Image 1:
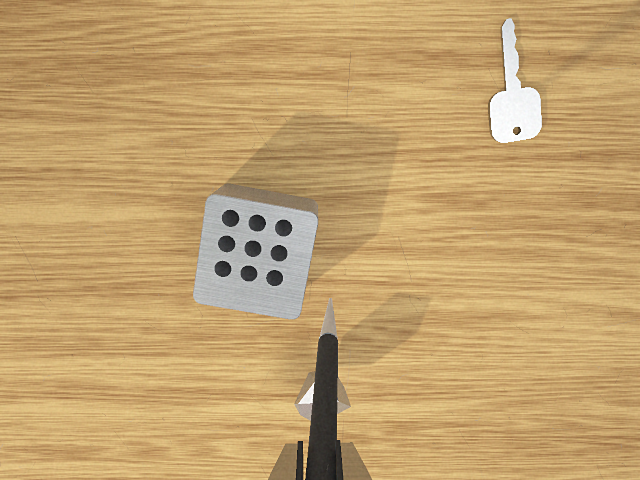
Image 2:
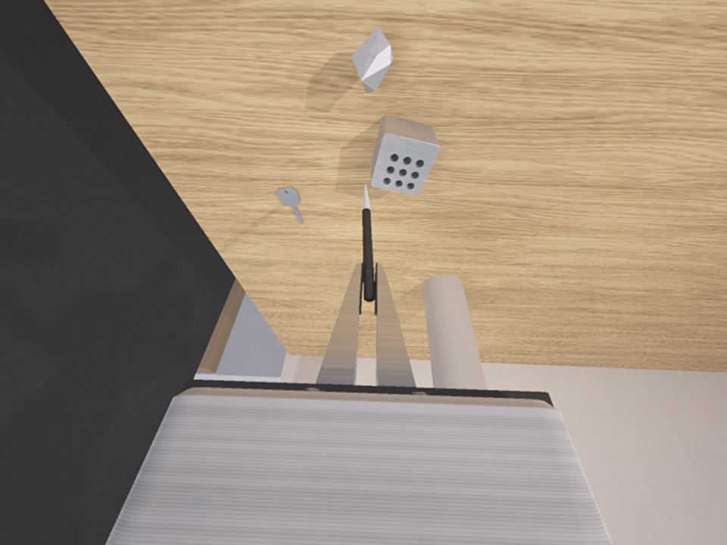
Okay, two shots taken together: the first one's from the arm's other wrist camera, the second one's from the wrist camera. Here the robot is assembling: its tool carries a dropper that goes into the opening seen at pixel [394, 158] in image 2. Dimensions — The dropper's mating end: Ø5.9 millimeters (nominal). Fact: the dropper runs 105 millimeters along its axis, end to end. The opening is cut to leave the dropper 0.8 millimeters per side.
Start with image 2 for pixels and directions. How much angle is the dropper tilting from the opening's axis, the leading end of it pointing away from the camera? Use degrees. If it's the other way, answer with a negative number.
+3

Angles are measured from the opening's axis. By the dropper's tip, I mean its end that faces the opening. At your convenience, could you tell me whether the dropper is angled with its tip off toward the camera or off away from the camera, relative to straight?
Away

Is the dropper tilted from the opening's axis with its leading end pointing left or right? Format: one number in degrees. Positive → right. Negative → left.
-3

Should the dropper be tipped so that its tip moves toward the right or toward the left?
Its tip should move toward the right.

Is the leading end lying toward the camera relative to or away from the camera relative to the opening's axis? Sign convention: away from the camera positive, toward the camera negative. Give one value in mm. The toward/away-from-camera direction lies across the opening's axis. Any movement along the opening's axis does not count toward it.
+1

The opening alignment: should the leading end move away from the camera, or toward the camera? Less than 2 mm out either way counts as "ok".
ok
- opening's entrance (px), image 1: [274, 278]
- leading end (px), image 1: [330, 299]
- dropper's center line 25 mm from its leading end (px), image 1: [328, 330]
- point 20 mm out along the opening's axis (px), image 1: [270, 293]
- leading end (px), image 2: [365, 184]
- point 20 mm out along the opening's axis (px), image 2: [395, 171]
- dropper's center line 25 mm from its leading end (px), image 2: [366, 204]
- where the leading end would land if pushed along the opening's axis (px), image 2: [366, 160]
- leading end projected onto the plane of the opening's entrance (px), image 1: [327, 271]
